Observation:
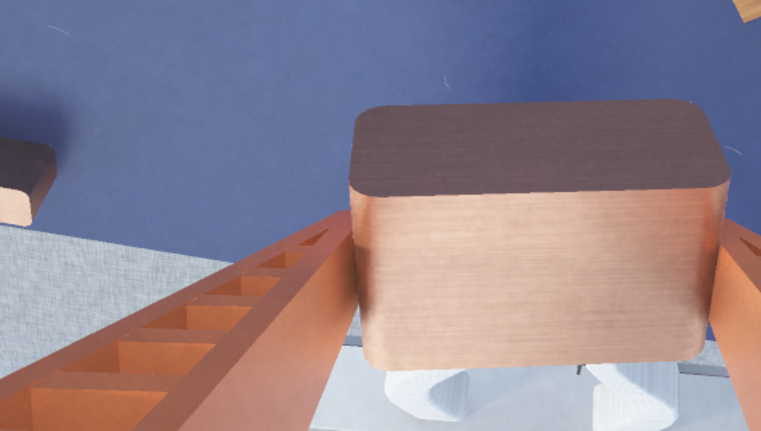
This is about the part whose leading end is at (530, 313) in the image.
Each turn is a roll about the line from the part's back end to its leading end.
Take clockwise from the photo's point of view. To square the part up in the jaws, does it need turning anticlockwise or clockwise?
clockwise
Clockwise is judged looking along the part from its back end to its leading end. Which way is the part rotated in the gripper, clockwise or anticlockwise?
anticlockwise
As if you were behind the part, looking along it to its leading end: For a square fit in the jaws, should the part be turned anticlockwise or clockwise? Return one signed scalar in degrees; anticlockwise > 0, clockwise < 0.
-6
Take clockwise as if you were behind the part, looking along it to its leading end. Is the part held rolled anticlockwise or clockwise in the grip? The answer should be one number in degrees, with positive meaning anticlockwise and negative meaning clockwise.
6
